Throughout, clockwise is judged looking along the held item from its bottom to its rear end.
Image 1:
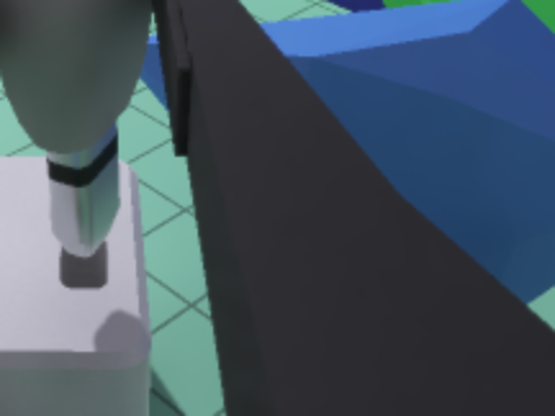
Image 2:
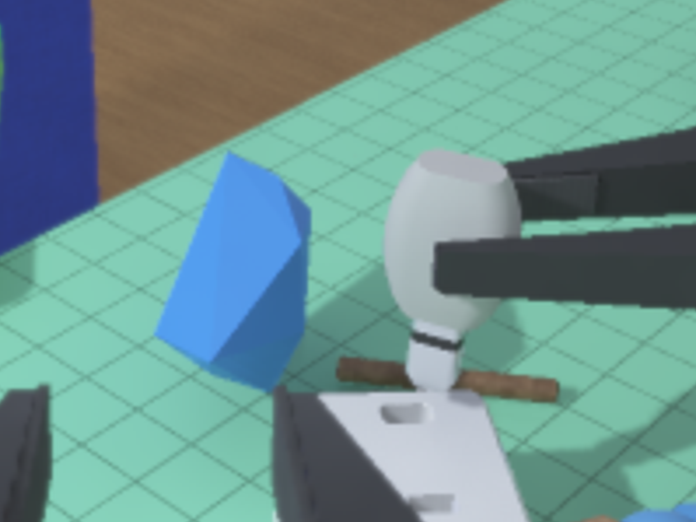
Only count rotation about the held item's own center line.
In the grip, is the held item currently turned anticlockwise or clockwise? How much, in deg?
29 degrees anticlockwise
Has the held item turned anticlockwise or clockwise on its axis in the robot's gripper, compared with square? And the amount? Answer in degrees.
29 degrees anticlockwise
